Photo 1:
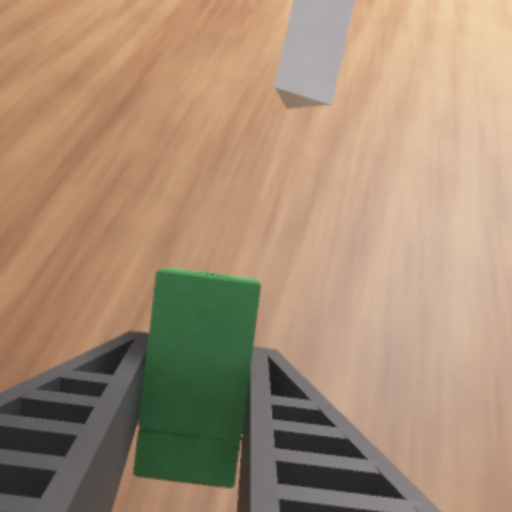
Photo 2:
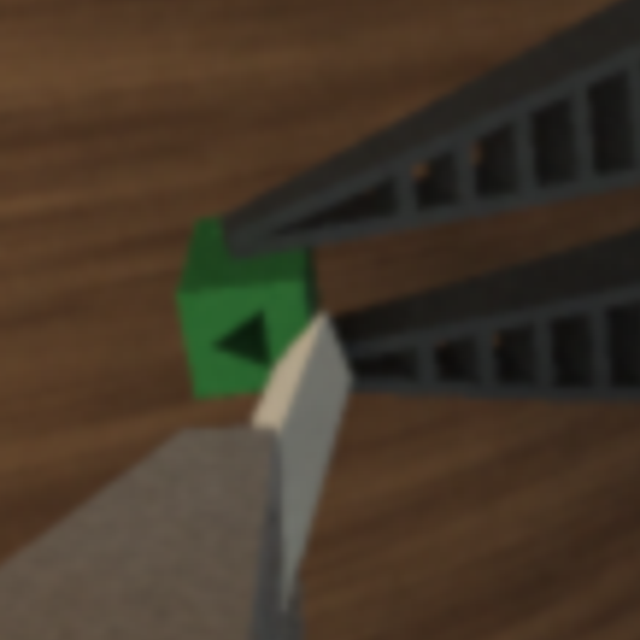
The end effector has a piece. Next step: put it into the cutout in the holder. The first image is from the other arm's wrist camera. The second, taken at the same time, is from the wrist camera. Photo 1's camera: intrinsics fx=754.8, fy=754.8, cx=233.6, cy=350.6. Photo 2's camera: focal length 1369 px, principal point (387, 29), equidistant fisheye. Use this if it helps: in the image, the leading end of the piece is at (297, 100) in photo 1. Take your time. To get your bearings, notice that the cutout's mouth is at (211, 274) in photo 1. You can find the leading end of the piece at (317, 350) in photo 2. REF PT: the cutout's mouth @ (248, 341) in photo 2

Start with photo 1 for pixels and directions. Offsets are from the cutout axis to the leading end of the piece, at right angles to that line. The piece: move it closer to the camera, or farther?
Farther

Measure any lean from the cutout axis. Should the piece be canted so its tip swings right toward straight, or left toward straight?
Right

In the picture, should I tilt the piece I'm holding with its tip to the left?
No

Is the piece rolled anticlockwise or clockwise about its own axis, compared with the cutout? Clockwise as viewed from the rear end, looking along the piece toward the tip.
Anticlockwise

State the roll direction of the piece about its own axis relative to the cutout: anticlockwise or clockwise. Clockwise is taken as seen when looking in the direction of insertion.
Anticlockwise

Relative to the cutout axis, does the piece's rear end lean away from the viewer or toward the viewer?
Away
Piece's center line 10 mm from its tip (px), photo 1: (311, 35)
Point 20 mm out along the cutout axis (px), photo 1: (225, 154)
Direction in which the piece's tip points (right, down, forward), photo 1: [-0.21, 0.98, 0.01]
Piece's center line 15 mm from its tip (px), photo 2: (301, 397)
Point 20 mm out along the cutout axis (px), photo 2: (240, 404)
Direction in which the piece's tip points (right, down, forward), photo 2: [0.08, -0.12, 0.99]
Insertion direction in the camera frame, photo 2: [-0.04, -0.20, 0.98]
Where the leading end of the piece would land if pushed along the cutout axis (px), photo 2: (318, 268)
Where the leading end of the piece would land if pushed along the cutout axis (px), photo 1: (272, 284)
